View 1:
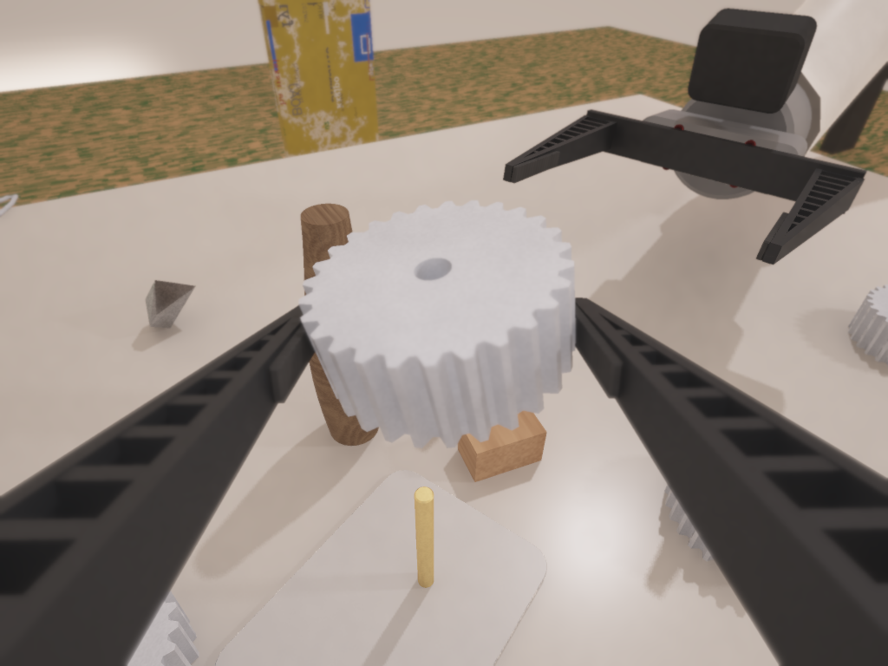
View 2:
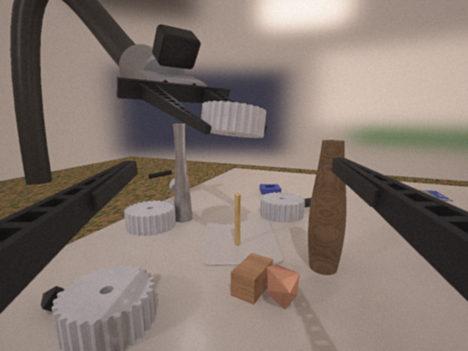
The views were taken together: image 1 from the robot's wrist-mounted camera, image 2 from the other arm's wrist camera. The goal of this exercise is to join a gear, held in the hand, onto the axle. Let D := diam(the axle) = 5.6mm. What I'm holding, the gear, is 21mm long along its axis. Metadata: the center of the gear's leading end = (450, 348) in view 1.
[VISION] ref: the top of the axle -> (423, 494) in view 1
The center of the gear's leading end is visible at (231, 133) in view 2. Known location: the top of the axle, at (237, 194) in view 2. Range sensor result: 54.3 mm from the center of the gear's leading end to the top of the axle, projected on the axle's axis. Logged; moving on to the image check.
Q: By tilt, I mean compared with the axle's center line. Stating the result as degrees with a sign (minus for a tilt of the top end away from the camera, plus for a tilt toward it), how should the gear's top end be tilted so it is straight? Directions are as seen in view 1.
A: -2°

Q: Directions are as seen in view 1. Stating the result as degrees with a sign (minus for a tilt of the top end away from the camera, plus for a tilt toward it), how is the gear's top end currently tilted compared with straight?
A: +2°
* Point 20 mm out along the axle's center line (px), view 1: (422, 448)
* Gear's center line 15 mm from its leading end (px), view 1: (438, 294)
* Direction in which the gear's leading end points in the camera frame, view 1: [0.17, 0.74, 0.65]
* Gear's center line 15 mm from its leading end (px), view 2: (233, 116)
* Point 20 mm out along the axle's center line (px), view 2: (237, 172)
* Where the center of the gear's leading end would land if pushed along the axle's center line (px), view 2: (231, 195)
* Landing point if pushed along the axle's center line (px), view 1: (447, 494)

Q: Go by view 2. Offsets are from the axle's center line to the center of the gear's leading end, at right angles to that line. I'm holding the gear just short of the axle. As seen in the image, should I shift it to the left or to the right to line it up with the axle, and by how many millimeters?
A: To the right, 5.3 mm

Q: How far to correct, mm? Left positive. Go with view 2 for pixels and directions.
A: -5.3 mm
